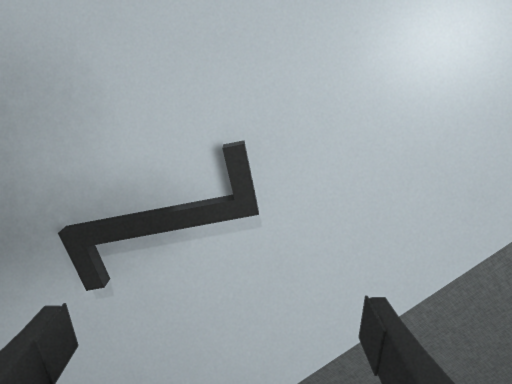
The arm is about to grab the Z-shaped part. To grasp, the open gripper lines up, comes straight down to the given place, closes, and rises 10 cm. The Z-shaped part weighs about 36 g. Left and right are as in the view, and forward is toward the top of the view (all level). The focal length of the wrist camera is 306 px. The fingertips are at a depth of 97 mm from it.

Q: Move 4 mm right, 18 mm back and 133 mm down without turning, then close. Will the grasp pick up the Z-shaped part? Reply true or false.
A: false
